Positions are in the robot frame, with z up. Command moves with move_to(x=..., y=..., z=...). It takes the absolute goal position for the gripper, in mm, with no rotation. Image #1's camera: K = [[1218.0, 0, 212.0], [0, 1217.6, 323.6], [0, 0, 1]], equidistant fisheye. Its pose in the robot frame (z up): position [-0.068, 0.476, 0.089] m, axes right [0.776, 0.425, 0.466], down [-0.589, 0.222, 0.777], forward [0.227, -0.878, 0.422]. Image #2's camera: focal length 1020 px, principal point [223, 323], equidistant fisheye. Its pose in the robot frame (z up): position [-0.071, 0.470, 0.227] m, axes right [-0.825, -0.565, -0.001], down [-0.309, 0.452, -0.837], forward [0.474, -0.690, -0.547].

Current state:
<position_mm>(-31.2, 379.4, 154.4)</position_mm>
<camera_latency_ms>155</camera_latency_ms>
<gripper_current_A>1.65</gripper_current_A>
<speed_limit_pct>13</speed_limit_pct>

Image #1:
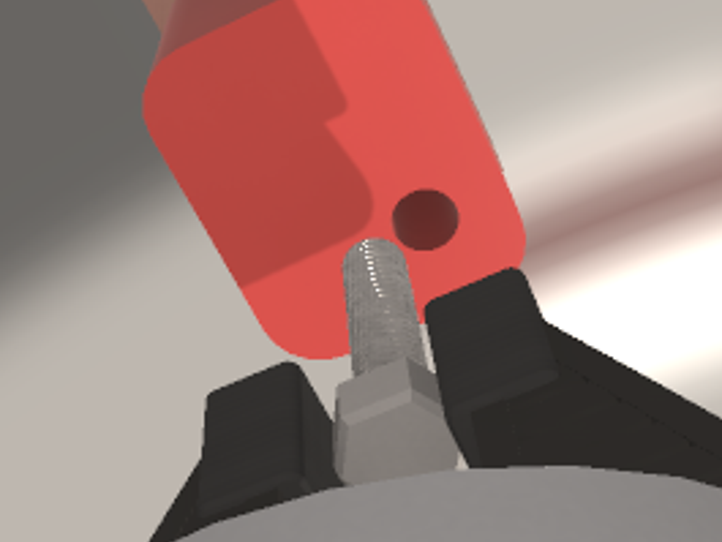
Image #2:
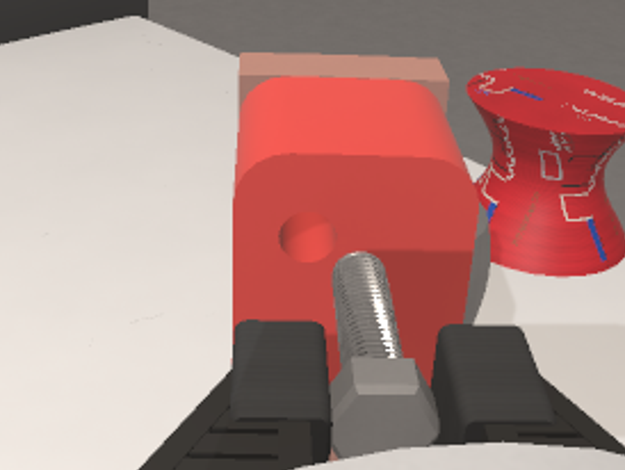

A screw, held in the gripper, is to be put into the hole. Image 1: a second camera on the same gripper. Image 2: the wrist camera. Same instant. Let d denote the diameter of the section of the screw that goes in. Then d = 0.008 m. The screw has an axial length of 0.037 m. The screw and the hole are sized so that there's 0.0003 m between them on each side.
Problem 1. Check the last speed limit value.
13%

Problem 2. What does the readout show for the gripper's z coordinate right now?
154.4 mm

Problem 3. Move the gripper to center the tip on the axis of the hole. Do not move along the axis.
move_to(x=-25.2, y=383.2, z=155.7)
